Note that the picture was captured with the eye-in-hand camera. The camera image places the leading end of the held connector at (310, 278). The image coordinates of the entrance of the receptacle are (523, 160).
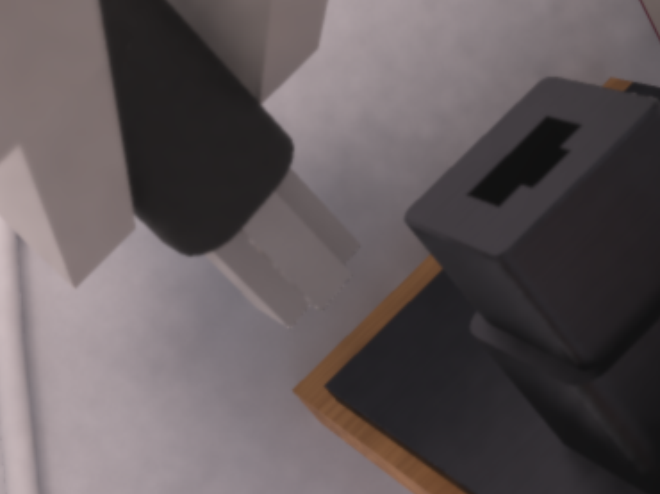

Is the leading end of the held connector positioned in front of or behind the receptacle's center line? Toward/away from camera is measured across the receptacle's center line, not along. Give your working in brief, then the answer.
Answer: Leading end at (310, 278), receptacle at (523, 160)
Gap along the axis ≈ 2.3 mm
Pushed straight in, it lands at (323, 293)
Its miss has a component of 21.6 px away from the viewer
Scale that way ≈ 4.17 px/mm
Offset = 21.6 / 4.17 = 5.2 mm
Answer: Behind
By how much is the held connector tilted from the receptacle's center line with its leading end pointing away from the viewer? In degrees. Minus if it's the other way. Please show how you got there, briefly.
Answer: If it were straight, the held connector would be seen about 65° from end-on
It's seen about 54° from end-on
Its back end leans 65 - 54 = 11° toward the viewer, so its leading end points away from the viewer
Answer: 11
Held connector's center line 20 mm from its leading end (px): (198, 161)
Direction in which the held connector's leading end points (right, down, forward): [0.59, 0.62, 0.52]
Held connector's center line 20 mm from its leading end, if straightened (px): (193, 142)
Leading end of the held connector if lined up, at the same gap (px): (510, 144)
